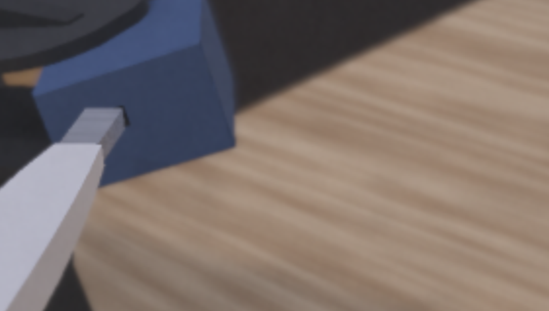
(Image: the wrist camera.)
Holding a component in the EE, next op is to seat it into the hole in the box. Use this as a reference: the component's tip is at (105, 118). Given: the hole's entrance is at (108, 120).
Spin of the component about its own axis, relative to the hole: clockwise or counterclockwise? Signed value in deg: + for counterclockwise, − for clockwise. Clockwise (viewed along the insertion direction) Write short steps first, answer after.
Across its tip, its midline runs from (87, 117) to (124, 118)
Matched to the hole, that would run from (88, 122) to (123, 113)
So it's rolled about 14° clockwise
Answer: -14
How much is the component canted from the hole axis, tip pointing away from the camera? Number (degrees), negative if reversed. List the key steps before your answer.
Tip at (105, 118)
30 mm back along its center line: (10, 251)
If it were straight, that would be at (77, 240)
The difference has a component of 28.4 px away from the camera
At about 10.06 px/mm, that's 28.4 / 10.06 = 2.8 mm
Its tail end leans asin(2.8 / 30) = 5° that way, so its tip points towards the camera
Answer: -5
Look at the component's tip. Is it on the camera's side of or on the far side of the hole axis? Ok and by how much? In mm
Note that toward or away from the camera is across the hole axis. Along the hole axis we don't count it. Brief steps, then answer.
Tip at (105, 118), hole at (108, 120)
Gap along the axis ≈ 9.5 mm
Pushed straight in, it lands at (112, 89)
Its miss has a component of 31.4 px towards the camera
Scale that way ≈ 7.94 px/mm
Offset = 31.4 / 7.94 = 4.0 mm
Answer: 4.0 mm to the camera's side
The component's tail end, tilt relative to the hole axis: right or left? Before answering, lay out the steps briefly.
Tip at (105, 118)
30 mm back along its center line: (10, 251)
If it were straight, that would be at (77, 240)
The difference has a component of 63.3 px left
At about 11.39 px/mm, that's 63.3 / 11.39 = 5.6 mm
Its tail end leans asin(5.6 / 30) = 11° that way, so its tip points right
Answer: Left
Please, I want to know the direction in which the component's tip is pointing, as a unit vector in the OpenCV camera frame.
[0.28, -0.46, 0.85]
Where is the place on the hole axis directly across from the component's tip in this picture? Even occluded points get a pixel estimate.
(102, 151)
